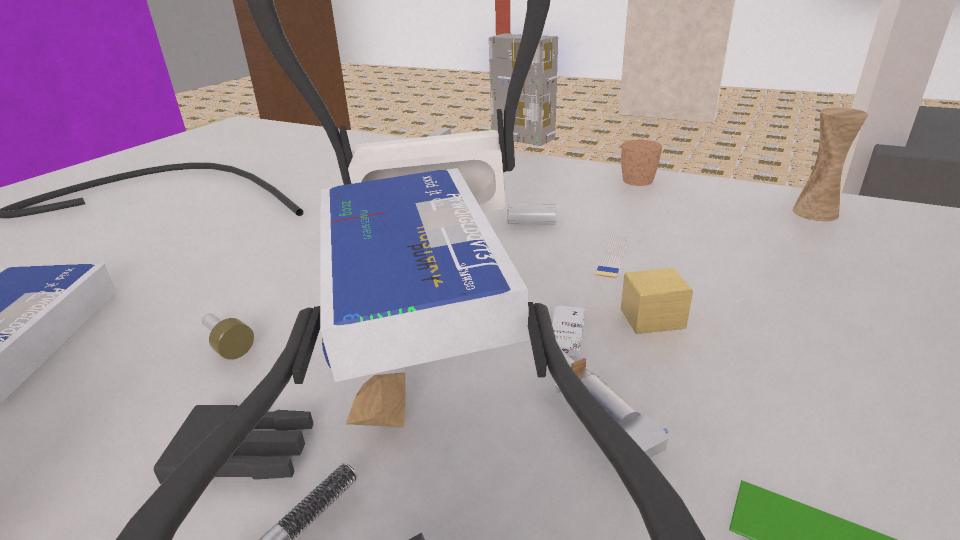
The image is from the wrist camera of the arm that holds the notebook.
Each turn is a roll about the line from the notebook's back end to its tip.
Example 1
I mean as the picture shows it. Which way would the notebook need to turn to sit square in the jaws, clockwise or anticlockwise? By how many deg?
5 degrees clockwise
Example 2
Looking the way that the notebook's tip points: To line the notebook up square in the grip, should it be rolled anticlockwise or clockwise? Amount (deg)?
5 degrees clockwise
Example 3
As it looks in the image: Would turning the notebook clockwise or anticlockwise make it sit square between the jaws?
Clockwise
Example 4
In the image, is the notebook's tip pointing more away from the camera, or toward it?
Away
